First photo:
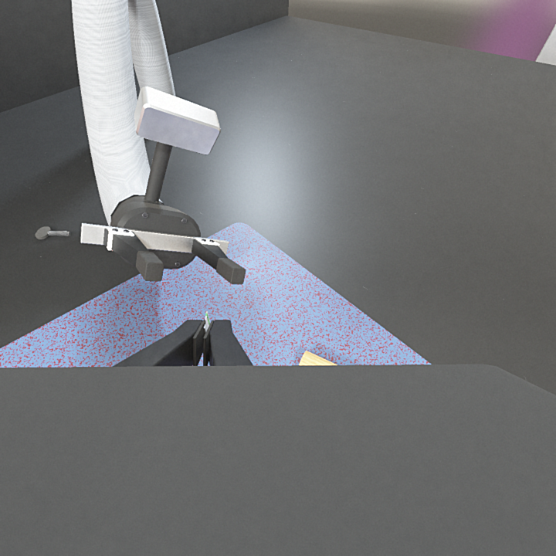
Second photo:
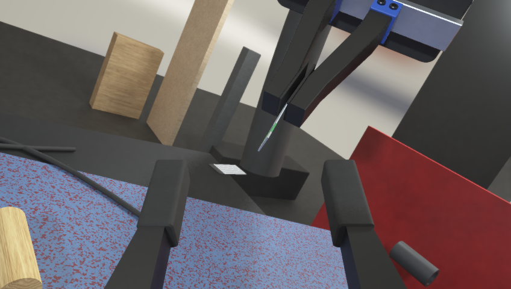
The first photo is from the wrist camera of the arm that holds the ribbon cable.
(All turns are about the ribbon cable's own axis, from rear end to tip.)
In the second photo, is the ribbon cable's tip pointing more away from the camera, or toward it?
toward

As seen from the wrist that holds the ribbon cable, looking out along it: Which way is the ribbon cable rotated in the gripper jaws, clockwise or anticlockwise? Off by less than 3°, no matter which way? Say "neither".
anticlockwise

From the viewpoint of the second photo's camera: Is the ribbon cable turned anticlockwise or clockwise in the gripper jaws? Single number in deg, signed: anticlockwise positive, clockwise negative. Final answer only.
-14

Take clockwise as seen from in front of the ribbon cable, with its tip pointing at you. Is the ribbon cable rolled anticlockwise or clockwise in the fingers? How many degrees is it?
clockwise, 14°

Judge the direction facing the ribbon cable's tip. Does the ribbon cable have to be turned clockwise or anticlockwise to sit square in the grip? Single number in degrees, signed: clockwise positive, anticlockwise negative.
-14
